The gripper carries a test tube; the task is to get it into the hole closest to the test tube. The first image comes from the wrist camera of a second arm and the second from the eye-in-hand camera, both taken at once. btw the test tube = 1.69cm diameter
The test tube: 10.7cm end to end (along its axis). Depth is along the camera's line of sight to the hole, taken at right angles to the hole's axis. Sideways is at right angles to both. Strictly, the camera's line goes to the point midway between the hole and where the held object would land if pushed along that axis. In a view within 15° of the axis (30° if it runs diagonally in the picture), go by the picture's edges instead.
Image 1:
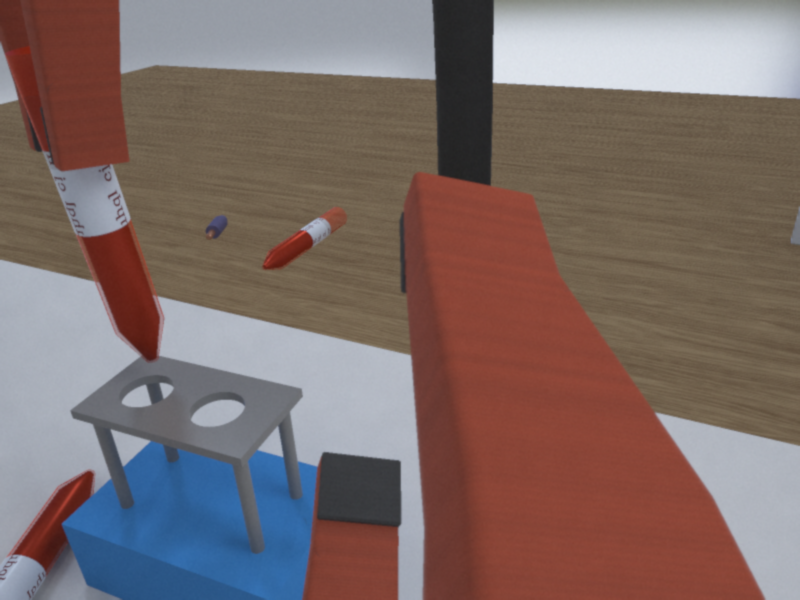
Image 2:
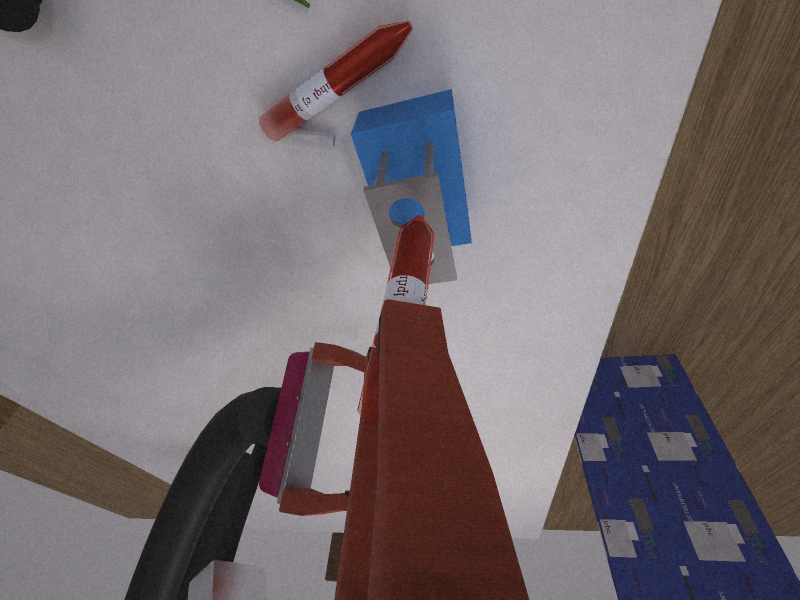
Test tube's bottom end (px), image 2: (419, 218)
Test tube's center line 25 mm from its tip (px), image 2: (414, 248)
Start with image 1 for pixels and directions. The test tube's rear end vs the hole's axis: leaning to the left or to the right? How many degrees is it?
4° left
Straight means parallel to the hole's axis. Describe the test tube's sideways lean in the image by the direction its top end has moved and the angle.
Left, 4°
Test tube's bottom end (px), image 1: (152, 359)
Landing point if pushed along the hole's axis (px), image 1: (157, 378)
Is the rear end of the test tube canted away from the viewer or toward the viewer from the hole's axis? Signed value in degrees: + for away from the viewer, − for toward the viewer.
0
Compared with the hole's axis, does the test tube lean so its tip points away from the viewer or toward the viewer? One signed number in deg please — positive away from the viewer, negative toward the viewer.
0
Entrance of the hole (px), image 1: (146, 390)
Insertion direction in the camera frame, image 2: [0.06, -0.72, 0.69]
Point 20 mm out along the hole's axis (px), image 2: (404, 237)
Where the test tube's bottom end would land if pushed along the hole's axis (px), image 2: (419, 209)
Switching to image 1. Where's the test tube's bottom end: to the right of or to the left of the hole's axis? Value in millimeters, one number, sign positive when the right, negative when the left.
4.7
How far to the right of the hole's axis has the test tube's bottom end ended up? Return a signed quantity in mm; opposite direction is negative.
4.7
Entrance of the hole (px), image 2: (406, 214)
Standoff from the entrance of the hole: 8.3 mm
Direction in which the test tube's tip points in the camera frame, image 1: [0.10, 0.85, 0.52]
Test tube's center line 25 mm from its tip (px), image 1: (130, 300)
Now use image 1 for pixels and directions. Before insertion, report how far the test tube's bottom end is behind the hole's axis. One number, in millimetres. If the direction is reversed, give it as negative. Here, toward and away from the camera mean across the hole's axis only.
5.7
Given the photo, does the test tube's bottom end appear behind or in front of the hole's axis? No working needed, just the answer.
Behind
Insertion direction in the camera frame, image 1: [0.04, 0.87, 0.49]
